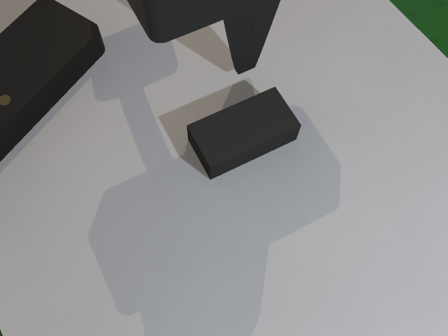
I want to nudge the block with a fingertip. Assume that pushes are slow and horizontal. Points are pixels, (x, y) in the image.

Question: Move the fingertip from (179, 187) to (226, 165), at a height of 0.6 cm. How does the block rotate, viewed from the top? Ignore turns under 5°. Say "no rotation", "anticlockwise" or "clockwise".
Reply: anticlockwise
